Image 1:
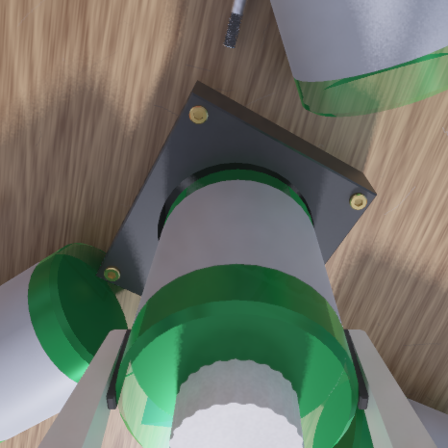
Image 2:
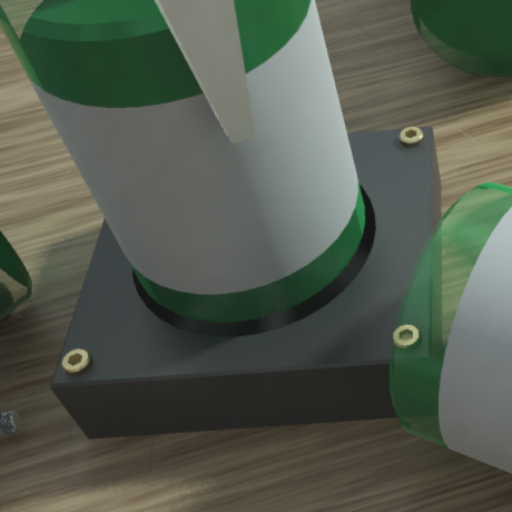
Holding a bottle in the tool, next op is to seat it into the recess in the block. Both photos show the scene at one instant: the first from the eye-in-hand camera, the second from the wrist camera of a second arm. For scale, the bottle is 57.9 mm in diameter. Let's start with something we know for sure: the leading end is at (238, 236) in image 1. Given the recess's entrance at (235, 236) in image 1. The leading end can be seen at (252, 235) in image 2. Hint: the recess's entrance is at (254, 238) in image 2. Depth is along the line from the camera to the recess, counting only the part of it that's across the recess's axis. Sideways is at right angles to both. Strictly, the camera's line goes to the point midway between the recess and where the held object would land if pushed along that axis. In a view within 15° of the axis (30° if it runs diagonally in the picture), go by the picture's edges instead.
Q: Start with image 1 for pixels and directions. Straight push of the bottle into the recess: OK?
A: Yes. It's lined up and straight, so push it straight in.
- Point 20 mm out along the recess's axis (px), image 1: (235, 263)
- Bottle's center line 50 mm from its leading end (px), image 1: (237, 319)
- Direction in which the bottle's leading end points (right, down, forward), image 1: [0.01, -0.40, 0.92]
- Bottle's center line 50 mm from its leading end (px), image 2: (190, 74)
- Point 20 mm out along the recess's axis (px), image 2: (232, 180)
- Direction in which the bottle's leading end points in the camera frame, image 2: [0.08, 0.65, 0.76]
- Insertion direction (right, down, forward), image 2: [0.09, 0.65, 0.75]
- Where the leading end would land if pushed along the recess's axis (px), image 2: (252, 236)
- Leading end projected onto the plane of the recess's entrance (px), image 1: (238, 235)

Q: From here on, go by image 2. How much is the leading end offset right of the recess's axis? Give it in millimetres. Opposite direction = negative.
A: 0

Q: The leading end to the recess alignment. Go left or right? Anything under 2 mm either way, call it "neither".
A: neither
